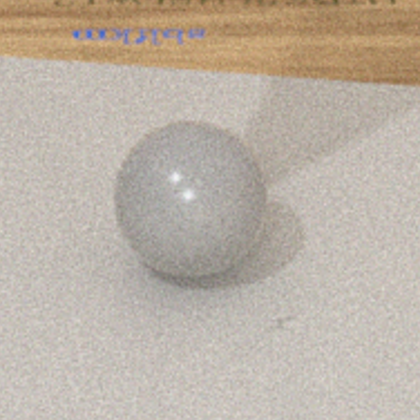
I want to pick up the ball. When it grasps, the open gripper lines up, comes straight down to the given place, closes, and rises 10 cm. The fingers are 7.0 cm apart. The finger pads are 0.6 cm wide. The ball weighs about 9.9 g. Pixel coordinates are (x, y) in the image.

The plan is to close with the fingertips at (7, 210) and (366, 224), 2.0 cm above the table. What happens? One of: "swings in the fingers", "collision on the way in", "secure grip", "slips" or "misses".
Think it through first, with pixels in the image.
Way in: clear.
The fingers overlap it by 0.6 cm from their tips.
They meet a corner or a slope.
That's too steep for friction to hold.
Answer: slips
